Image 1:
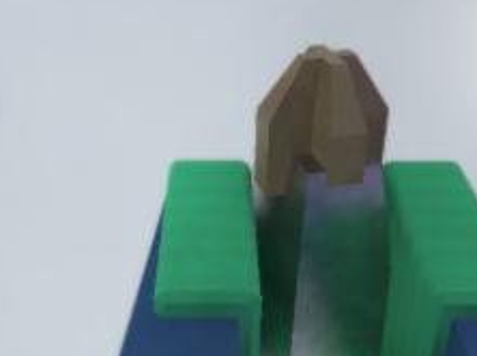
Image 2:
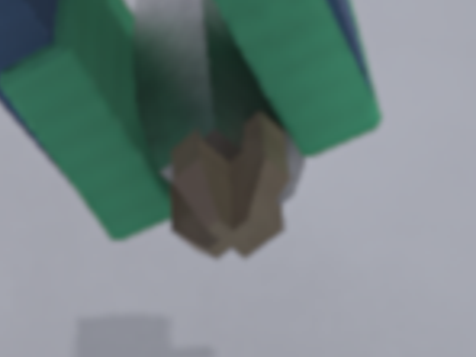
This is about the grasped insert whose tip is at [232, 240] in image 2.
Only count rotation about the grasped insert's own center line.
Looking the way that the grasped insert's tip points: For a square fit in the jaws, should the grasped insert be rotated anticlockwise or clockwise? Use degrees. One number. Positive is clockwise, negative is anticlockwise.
-17
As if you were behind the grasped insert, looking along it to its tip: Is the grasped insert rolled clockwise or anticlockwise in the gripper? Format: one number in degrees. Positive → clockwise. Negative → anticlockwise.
17
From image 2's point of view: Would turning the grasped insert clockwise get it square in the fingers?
yes
